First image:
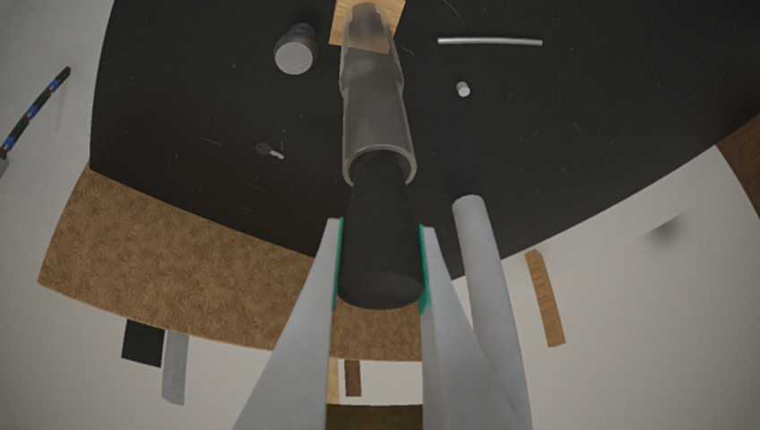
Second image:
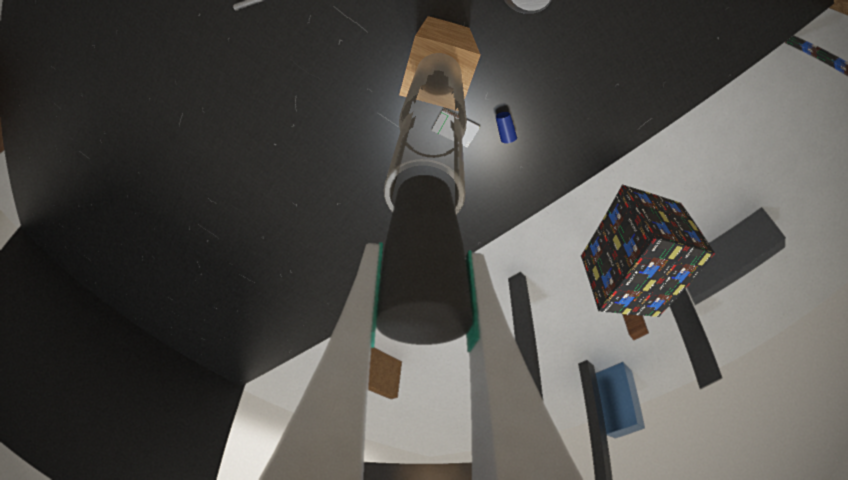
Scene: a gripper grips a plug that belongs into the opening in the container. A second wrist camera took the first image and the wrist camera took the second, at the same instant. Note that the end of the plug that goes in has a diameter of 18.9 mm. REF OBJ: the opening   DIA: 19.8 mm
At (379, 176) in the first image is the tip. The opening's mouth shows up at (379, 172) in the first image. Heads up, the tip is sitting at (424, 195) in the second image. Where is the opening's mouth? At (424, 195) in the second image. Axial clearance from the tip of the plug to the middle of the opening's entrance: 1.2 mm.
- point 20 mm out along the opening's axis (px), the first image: (384, 227)
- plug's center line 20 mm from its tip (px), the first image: (379, 227)
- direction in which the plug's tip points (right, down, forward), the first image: [0.00, -0.76, 0.65]
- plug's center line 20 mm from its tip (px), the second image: (424, 252)
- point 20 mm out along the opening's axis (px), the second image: (418, 244)
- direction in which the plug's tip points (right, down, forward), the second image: [0.00, -0.76, 0.65]
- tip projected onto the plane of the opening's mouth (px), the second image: (424, 193)
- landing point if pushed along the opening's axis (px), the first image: (379, 173)

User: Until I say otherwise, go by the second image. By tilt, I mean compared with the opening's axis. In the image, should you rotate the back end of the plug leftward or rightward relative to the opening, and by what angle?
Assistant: Leftward, 5°

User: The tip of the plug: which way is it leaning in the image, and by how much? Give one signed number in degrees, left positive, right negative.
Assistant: 5°

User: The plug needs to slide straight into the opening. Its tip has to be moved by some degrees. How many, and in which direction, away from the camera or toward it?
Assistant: 6 degrees, away from the camera.

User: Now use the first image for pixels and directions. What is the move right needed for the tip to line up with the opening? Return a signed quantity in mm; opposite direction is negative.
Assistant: 0.1
